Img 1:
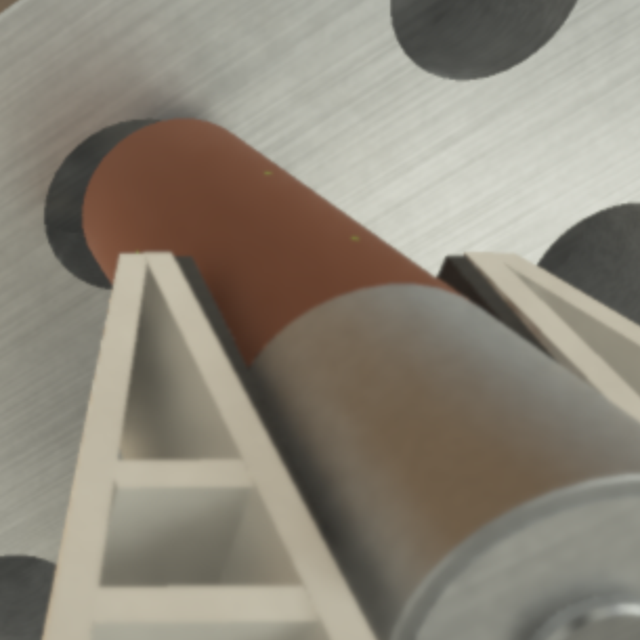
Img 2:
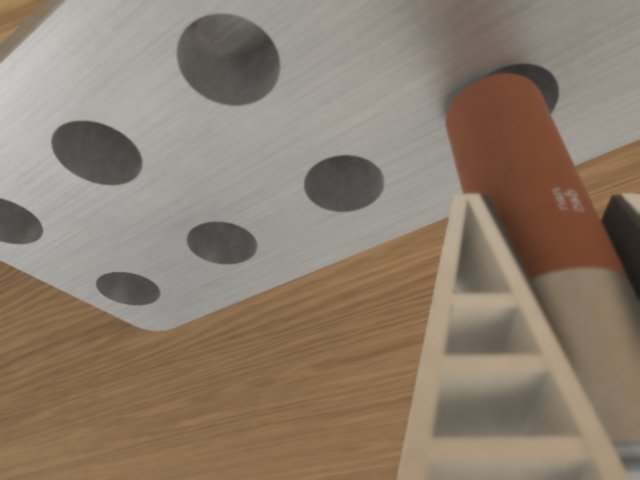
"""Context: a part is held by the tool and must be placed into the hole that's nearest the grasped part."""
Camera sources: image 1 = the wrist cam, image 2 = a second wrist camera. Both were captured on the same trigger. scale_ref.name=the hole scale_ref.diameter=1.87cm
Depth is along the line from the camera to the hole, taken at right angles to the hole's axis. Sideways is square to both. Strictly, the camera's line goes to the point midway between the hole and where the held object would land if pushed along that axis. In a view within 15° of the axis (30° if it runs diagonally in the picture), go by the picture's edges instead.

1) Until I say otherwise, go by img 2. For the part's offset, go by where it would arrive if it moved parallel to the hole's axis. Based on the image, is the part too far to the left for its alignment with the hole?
Yes
